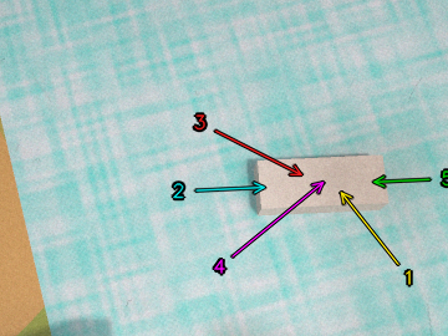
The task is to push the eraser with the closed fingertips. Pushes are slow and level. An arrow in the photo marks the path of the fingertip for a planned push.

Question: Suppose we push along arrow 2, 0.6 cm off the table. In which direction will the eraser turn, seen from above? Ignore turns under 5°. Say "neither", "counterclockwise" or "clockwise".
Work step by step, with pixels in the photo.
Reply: The push goes from (196, 190) to (264, 187).
In the photo, it goes mostly right.
The center of mass is at (319, 185).
The push's line passes through the center of mass.
Pushing right, through the center of mass, slides it with almost no turn.
Answer: neither
